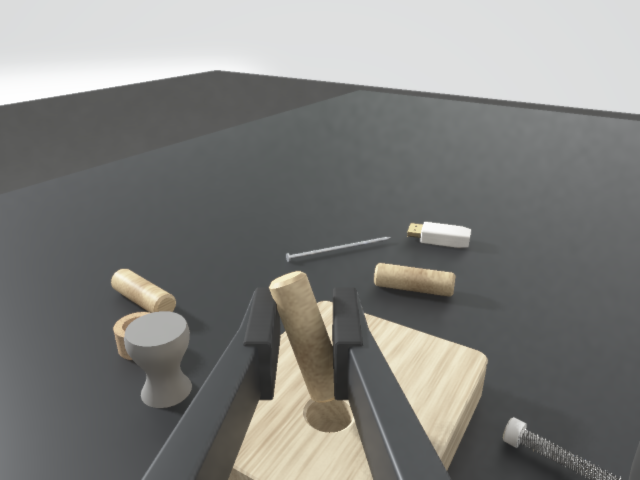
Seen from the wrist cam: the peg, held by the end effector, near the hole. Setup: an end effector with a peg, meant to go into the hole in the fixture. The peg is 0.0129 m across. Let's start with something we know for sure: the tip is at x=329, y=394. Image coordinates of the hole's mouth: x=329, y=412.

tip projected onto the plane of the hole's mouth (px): x=329, y=413
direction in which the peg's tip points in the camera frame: [0.34, 0.93, 0.12]
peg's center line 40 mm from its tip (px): x=289, y=285
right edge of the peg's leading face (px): x=344, y=389
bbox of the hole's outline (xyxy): [306, 395, 353, 430]

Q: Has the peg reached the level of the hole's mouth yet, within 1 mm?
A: no

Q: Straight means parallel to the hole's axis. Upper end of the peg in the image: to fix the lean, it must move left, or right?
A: right

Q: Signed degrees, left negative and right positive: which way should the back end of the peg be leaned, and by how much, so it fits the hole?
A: +20°
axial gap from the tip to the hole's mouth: 0.87 cm

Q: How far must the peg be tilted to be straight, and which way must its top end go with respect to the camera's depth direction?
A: 18 degrees, top end toward the camera

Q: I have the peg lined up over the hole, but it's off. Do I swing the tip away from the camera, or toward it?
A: Away from the camera.

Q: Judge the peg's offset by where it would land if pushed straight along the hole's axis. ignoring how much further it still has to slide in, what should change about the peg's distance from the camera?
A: make it farther

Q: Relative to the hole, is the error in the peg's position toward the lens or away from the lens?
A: Toward the lens
